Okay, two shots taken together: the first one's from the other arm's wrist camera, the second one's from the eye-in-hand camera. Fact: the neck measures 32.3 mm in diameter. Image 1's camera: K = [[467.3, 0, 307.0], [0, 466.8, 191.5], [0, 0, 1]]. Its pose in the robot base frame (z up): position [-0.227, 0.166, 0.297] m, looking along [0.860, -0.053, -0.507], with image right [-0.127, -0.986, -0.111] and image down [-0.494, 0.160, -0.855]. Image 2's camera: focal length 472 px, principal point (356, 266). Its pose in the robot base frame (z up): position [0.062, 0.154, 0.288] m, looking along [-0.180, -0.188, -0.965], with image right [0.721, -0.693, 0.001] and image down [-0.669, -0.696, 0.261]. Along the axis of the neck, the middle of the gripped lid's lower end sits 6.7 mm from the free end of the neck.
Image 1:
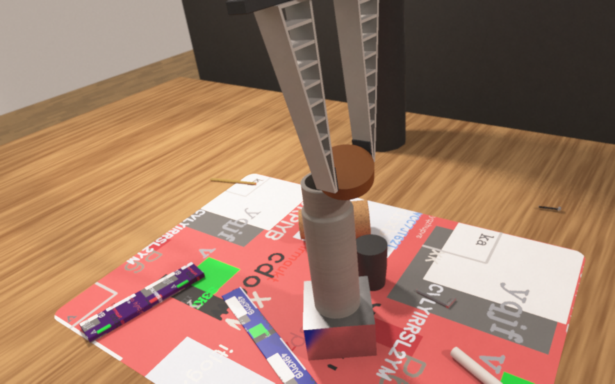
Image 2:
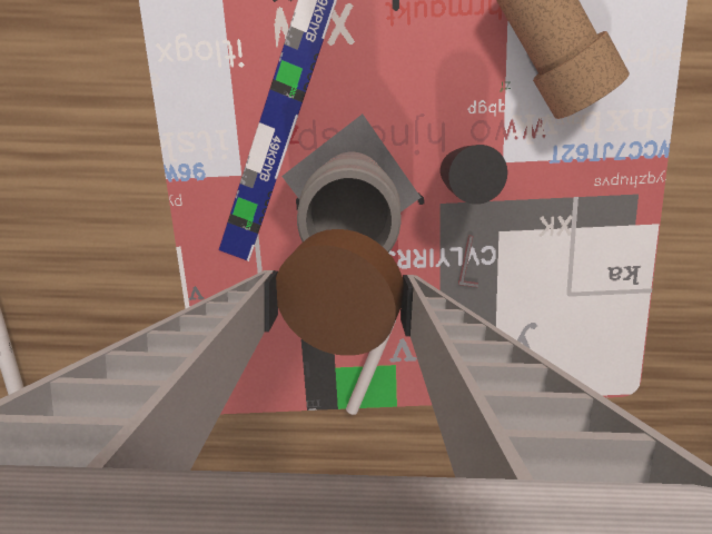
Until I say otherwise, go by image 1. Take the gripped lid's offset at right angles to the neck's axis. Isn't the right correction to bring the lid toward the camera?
No
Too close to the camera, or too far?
Too close.
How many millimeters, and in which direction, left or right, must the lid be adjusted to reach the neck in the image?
14.1 mm, left
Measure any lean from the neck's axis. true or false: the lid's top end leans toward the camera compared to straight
true
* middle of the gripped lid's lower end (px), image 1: (345, 177)
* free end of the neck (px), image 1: (324, 180)
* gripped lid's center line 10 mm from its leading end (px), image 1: (344, 167)
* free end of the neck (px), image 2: (348, 221)
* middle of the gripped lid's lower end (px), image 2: (346, 283)
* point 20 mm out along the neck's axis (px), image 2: (347, 233)
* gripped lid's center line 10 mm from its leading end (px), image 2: (334, 300)
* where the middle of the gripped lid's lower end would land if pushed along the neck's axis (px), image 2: (346, 277)
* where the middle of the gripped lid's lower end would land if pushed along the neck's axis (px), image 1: (346, 186)
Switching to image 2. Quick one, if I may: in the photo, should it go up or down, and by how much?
Up, 18.1 mm
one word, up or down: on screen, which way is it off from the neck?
down
